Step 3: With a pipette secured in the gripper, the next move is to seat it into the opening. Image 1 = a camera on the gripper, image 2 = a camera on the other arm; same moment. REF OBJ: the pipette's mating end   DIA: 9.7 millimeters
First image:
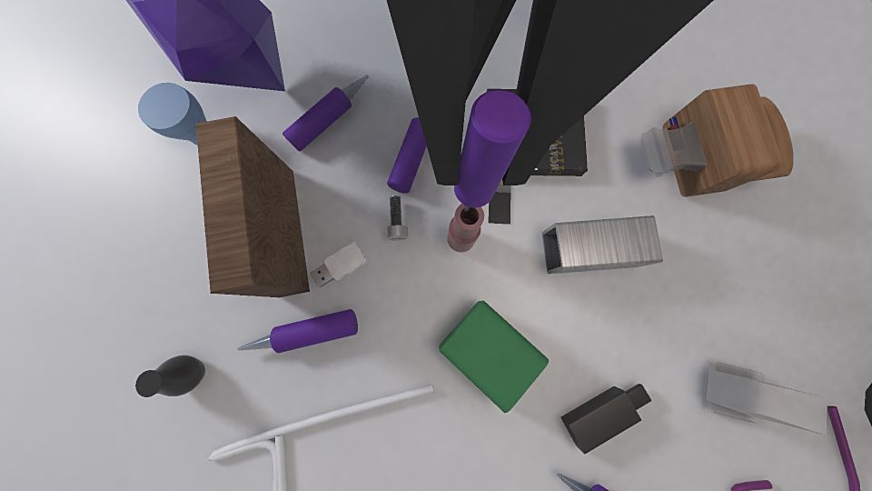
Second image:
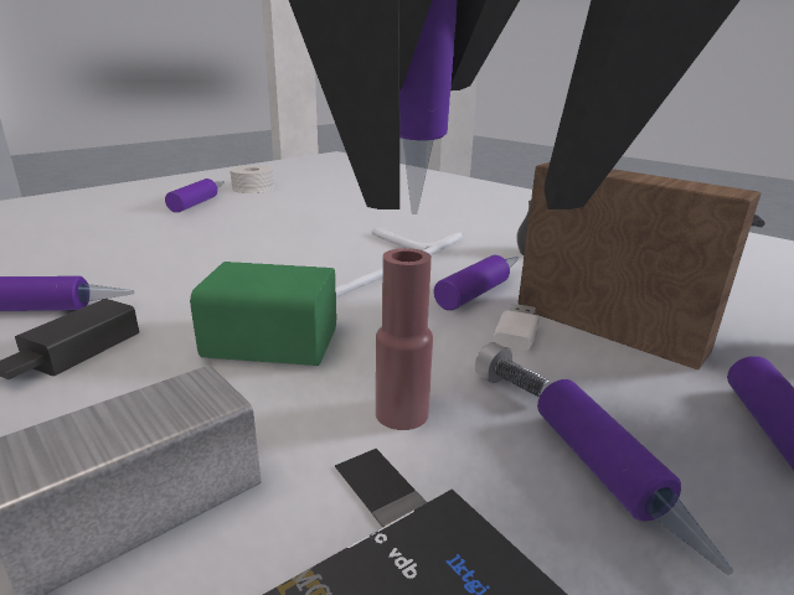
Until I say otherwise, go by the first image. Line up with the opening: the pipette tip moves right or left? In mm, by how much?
3 mm right

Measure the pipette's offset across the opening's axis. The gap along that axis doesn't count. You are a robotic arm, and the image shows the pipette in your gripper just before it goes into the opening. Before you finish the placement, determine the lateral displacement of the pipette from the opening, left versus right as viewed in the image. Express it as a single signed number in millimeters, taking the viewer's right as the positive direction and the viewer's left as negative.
-3 mm

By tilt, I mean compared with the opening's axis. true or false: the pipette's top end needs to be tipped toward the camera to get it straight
true

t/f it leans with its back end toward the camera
false

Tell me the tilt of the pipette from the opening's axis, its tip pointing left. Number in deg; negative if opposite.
1

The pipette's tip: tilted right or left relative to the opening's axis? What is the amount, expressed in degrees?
1 degree left

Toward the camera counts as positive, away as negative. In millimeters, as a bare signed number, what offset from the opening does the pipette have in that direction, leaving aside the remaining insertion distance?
2

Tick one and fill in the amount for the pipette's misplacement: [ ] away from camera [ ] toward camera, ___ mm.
Toward camera, 2 mm

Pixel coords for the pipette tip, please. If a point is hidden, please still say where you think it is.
(466, 209)

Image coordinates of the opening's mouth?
(469, 215)

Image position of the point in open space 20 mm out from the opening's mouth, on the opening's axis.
(473, 204)

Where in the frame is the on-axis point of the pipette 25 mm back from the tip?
(474, 189)

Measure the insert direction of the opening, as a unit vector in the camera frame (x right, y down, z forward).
[0.00, 0.18, 0.98]

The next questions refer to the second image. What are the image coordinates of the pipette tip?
(414, 213)

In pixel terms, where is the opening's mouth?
(407, 256)

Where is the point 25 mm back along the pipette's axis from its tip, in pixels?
(418, 132)

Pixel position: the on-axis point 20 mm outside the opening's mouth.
(409, 194)

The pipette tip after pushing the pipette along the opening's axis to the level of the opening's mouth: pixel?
(412, 254)

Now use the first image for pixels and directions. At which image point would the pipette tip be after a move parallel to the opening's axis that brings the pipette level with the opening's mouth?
(464, 216)
